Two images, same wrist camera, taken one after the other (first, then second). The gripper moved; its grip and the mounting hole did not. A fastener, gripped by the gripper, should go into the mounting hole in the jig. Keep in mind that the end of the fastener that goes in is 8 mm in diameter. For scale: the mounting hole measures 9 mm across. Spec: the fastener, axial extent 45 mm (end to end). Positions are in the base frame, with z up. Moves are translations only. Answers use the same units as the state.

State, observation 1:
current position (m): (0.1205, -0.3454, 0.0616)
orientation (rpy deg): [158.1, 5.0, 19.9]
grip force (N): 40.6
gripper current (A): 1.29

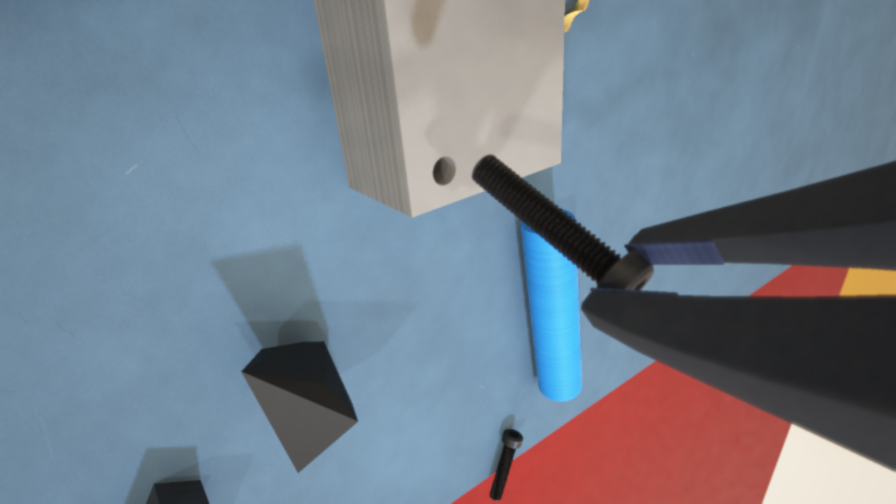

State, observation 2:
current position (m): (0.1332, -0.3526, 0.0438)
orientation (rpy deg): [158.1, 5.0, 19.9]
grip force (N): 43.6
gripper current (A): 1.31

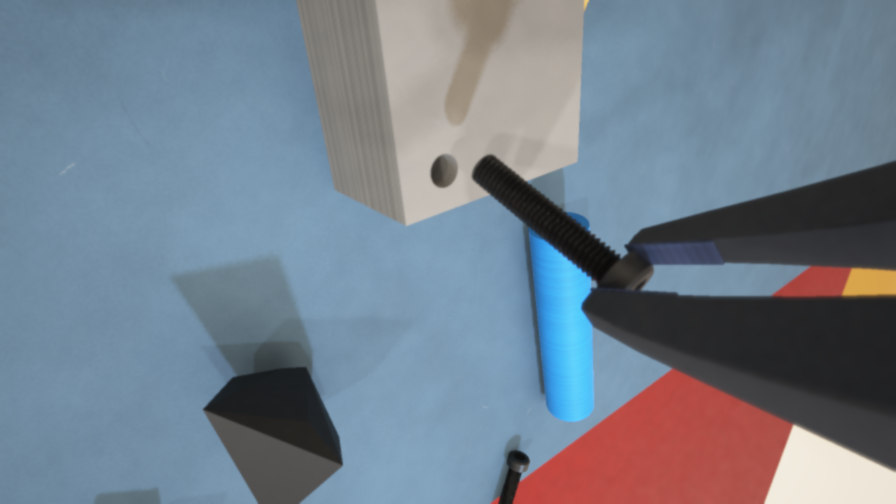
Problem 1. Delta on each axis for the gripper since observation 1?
(0.0127, -0.0072, -0.0178)
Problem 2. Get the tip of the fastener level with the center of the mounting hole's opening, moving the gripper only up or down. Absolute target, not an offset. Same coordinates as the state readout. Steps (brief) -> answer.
Now at (0.1332, -0.3526, 0.0438)
Move by (0.0000, 0.0000, -0.0129)
x: 0.1332 + 0.0000 = 0.1332
y: -0.3526 + 0.0000 = -0.3526
z: 0.0438 - 0.0129 = 0.0309
Final answer: (0.1332, -0.3526, 0.0309)
